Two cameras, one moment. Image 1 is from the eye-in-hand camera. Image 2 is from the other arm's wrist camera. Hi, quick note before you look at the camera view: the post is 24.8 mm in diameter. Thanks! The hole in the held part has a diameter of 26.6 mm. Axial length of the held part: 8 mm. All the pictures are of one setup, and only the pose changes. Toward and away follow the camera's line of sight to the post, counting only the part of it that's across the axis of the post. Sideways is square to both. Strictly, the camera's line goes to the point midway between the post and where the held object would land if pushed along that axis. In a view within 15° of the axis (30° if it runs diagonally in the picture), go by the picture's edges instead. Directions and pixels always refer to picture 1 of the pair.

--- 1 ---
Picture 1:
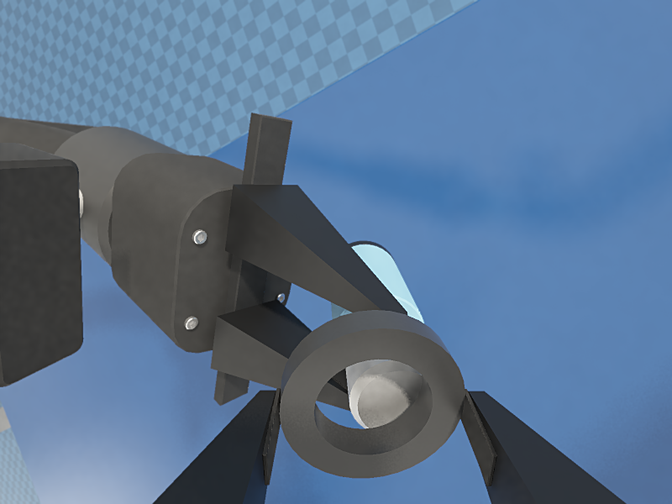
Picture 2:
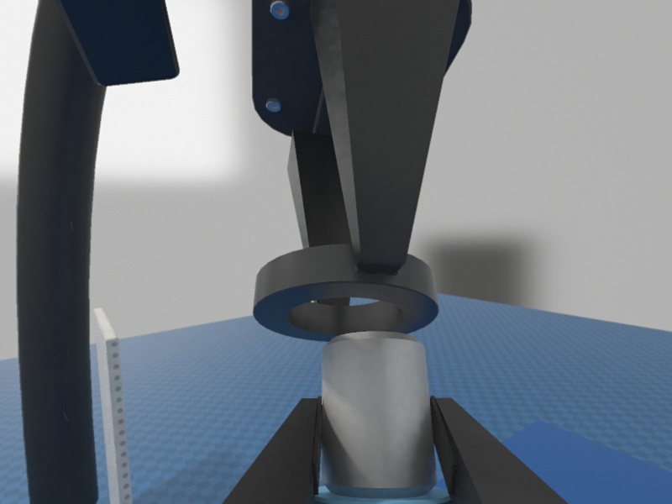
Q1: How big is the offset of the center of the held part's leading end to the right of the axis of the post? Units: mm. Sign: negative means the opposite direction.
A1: -6.2
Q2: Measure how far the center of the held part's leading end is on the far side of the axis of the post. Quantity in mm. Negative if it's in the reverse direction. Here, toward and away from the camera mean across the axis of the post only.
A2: -10.3
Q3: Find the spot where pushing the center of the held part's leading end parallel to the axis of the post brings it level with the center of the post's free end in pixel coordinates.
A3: [366, 377]

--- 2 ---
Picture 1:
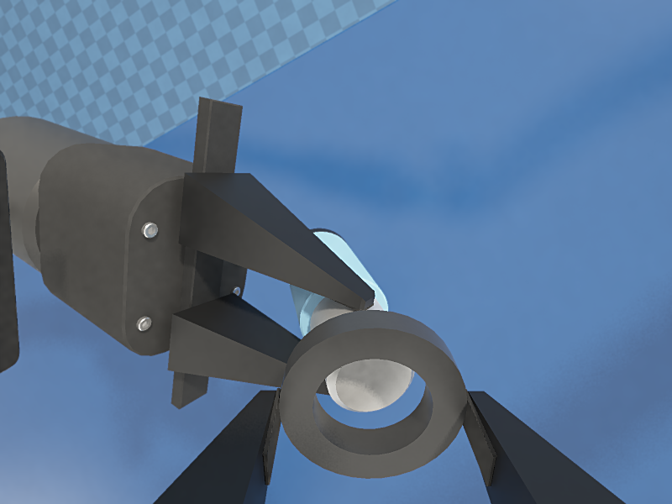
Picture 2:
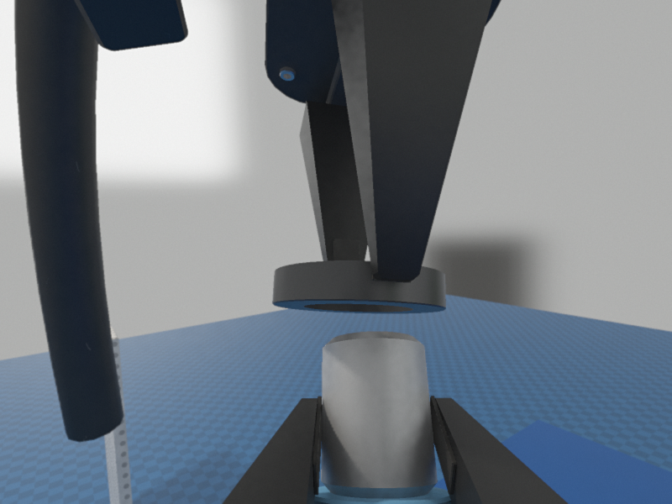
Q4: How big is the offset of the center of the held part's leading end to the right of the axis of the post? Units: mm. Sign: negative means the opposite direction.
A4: -1.6
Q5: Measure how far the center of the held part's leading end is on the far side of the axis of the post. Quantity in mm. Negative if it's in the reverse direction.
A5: -5.4
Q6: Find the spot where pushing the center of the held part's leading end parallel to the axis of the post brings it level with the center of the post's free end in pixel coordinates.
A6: [361, 367]

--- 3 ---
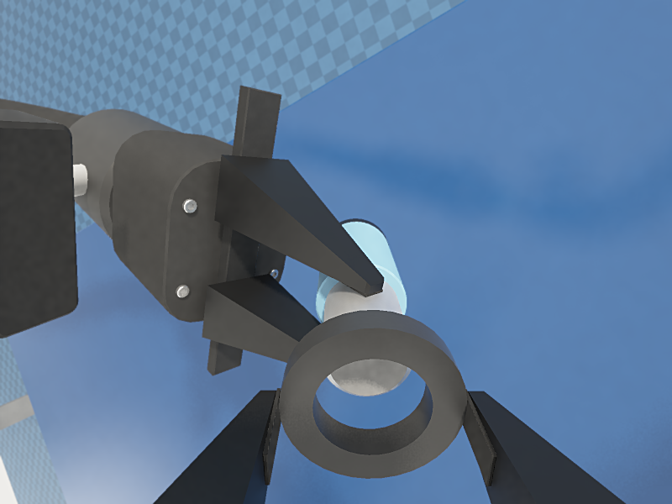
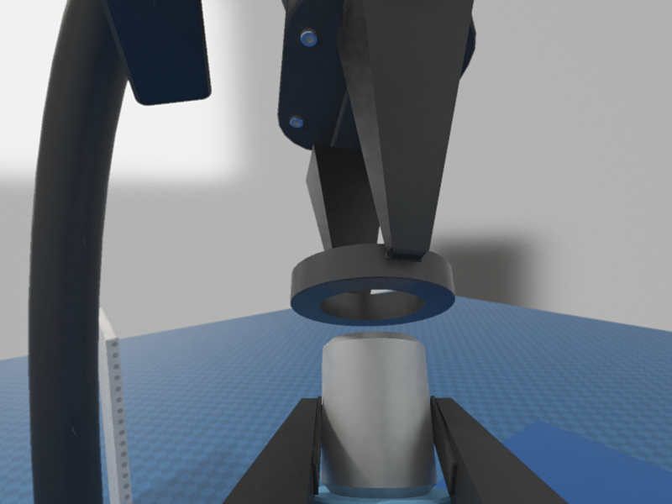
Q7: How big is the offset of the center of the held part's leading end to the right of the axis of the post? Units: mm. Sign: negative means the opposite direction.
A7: -0.2
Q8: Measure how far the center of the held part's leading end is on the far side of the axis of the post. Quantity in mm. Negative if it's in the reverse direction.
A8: 0.0
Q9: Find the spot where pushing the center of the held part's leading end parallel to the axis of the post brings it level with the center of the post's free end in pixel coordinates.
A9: [367, 363]

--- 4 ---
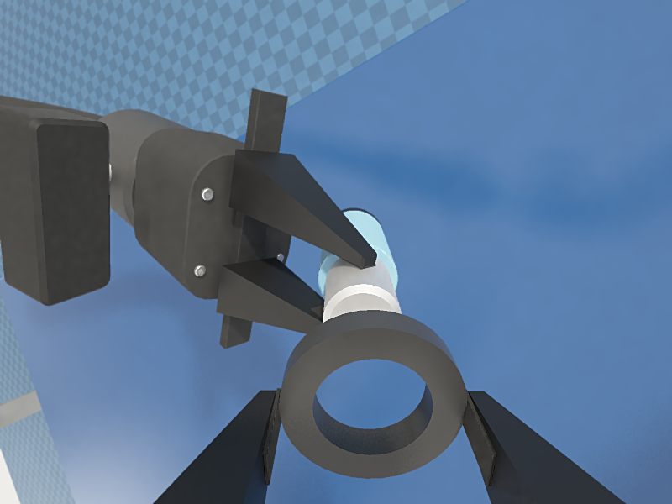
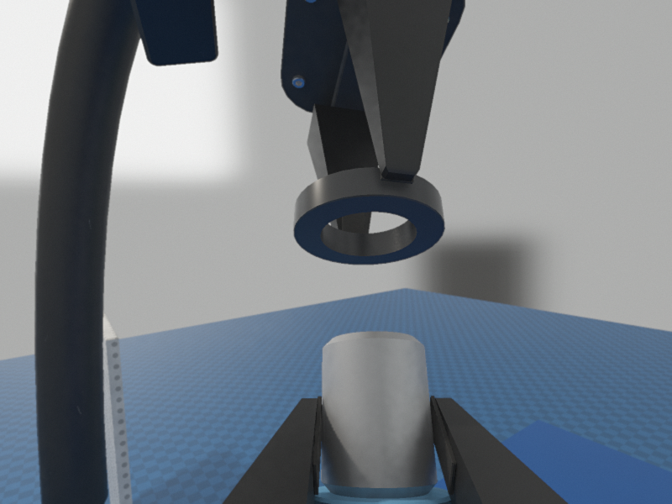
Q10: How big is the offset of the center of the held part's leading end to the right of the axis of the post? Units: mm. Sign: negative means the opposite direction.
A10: 0.0
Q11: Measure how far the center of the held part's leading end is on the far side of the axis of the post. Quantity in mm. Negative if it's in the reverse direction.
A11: 0.0
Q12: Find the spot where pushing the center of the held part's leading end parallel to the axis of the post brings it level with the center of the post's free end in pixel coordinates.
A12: [362, 323]

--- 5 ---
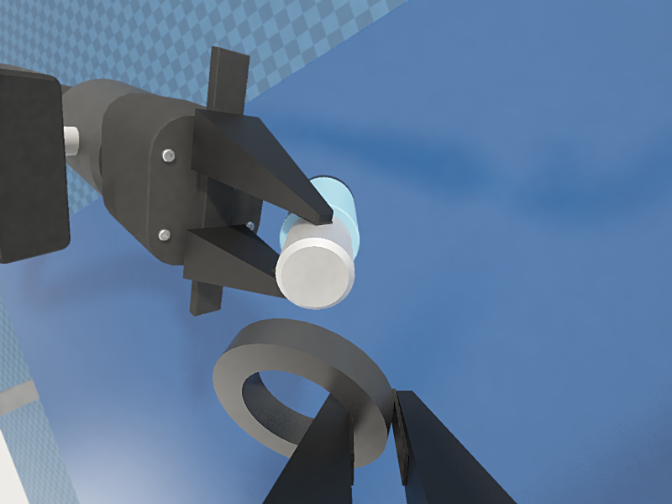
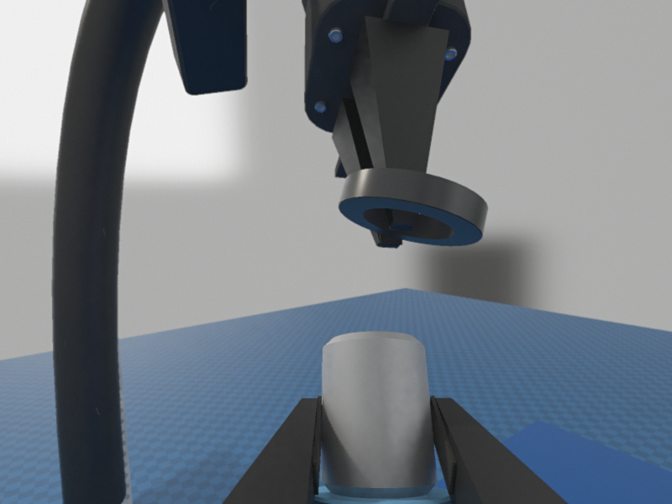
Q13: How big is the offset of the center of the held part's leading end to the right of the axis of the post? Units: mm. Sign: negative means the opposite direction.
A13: +1.6
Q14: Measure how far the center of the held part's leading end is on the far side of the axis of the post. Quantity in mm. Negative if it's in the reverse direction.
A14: +11.8
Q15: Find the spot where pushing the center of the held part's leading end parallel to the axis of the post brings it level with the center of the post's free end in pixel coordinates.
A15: [316, 311]

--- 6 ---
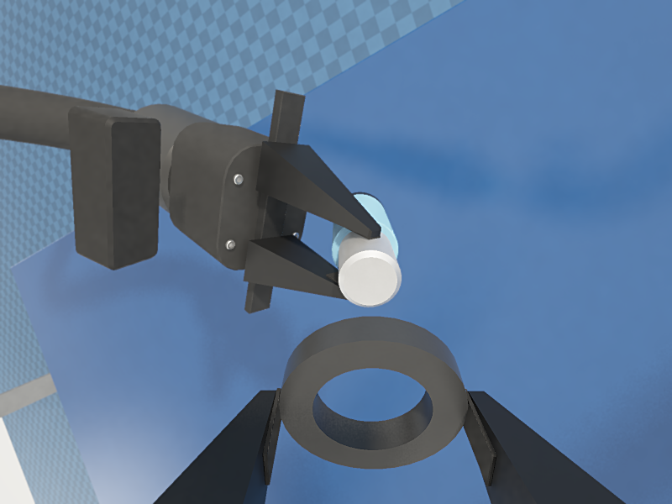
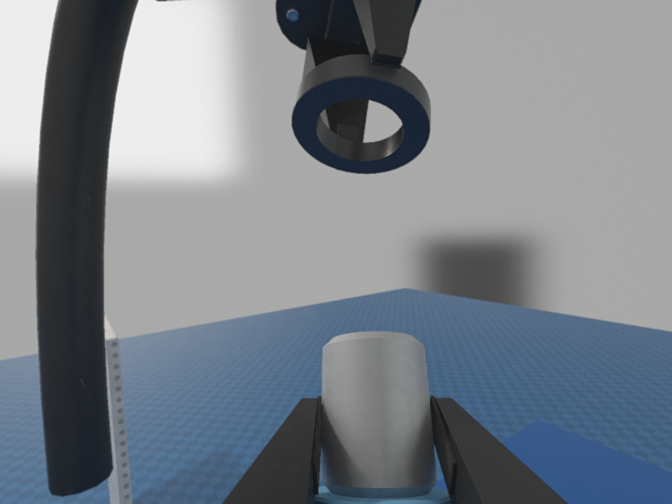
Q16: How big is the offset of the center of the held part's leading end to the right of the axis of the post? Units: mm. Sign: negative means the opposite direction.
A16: -4.2
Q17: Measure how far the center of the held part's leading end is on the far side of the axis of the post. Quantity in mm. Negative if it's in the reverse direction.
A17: -3.5
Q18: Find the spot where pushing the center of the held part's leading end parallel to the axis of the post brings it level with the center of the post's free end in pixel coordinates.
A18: [358, 275]
